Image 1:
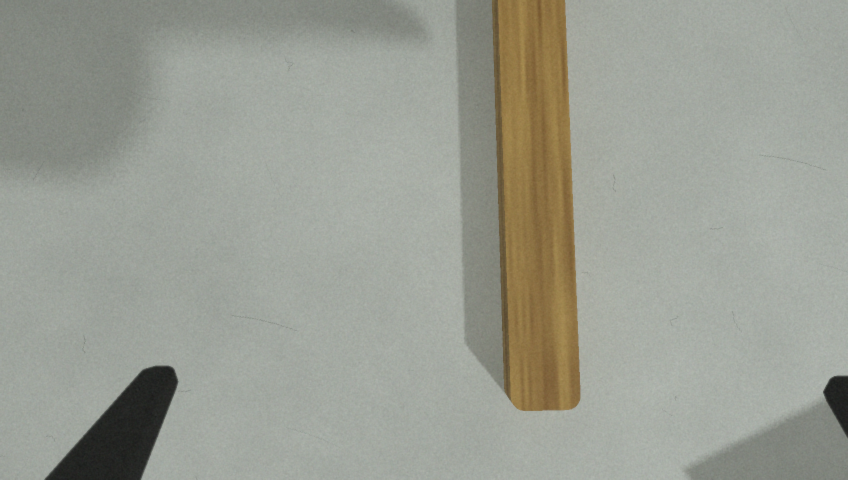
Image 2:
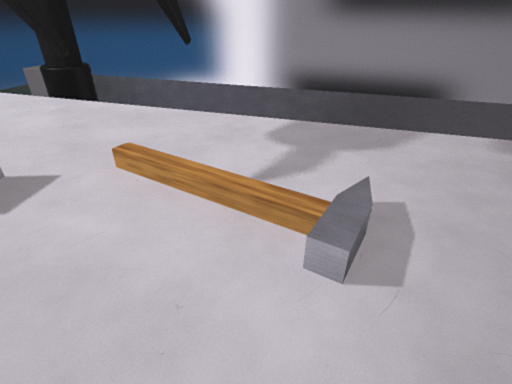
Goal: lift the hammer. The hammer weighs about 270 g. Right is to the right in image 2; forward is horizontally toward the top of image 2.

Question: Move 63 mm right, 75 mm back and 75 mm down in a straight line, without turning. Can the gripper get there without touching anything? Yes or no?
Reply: Yes
